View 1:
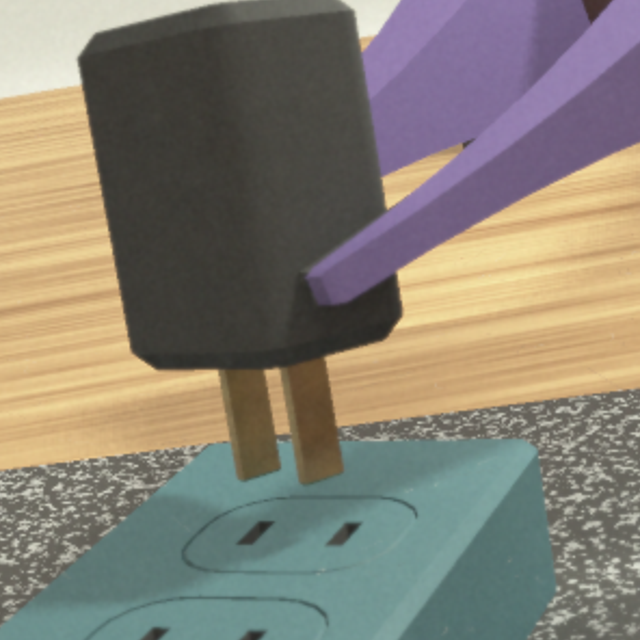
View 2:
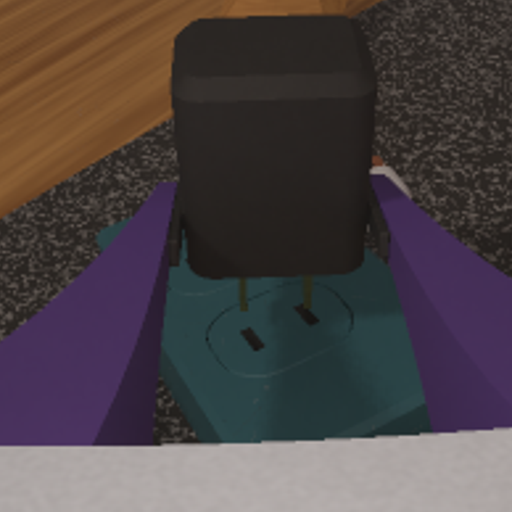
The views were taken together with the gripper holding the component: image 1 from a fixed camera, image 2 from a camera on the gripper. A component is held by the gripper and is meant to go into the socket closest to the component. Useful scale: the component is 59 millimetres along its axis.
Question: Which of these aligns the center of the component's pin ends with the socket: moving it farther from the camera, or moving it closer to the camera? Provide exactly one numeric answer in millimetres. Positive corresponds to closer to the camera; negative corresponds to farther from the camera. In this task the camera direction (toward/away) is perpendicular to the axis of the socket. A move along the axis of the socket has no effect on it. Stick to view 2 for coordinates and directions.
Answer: -0.3

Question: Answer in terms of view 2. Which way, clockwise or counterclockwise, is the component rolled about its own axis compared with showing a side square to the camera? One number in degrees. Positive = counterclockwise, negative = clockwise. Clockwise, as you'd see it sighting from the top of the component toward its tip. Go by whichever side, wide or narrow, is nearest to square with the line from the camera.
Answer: 2

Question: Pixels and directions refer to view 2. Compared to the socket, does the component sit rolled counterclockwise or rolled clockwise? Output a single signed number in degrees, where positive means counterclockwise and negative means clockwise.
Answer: -25

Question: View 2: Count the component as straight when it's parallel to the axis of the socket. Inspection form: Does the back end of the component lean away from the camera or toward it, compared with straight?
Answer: The back end leans 7° toward the camera.

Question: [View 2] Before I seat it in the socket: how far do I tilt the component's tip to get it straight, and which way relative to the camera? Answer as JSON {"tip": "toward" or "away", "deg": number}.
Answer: {"tip": "toward", "deg": 7}
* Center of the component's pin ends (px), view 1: (290, 478)
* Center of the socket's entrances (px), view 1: (299, 533)
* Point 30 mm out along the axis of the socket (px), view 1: (258, 312)
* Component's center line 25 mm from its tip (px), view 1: (257, 285)
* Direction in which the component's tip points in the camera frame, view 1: [0.16, 0.97, 0.16]
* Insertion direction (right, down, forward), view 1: [0.15, 0.93, 0.33]
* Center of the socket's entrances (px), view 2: (279, 326)
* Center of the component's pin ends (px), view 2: (275, 300)
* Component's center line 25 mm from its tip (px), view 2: (274, 206)
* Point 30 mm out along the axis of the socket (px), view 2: (257, 208)
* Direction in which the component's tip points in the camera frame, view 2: [0.03, 0.74, 0.68]
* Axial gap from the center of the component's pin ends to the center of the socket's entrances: 7.6 mm
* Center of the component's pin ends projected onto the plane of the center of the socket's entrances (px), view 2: (280, 327)
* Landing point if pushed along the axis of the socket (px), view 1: (300, 532)

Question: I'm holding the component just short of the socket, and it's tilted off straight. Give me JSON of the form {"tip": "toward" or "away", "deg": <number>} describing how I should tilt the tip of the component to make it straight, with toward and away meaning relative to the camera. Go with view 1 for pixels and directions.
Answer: {"tip": "away", "deg": 10}

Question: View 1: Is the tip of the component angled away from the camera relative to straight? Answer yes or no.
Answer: no
